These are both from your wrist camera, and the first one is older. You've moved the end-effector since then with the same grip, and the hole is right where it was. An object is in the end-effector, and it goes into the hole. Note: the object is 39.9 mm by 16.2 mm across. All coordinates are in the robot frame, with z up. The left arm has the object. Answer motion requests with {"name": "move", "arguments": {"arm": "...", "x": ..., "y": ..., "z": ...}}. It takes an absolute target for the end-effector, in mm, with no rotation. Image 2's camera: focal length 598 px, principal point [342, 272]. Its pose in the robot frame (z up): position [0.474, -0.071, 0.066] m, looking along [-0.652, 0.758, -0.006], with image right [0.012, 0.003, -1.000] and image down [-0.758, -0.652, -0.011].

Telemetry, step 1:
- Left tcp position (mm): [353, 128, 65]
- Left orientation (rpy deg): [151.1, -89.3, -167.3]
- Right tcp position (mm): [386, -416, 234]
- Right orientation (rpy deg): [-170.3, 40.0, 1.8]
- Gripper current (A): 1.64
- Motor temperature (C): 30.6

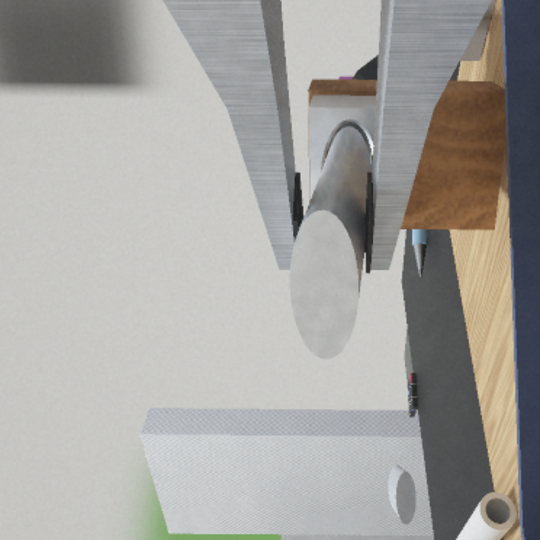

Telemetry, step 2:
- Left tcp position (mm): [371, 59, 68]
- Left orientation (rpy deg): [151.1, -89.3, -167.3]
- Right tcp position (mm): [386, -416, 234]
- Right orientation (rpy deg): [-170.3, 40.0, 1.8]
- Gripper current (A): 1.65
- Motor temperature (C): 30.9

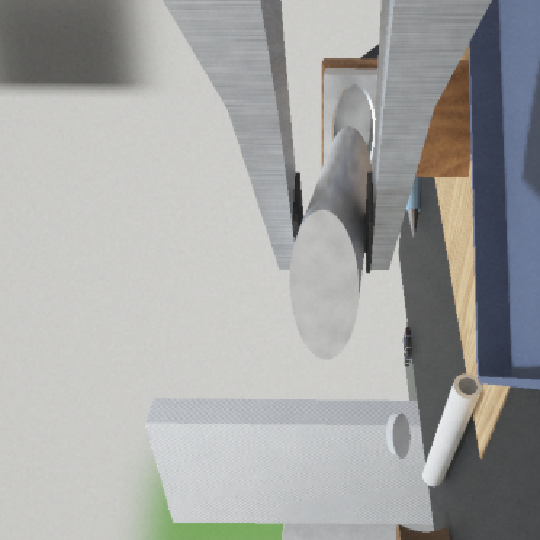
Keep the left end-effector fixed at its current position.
{"name": "move", "arguments": {"arm": "left", "x": 371, "y": 59, "z": 68}}

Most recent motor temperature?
30.9 C
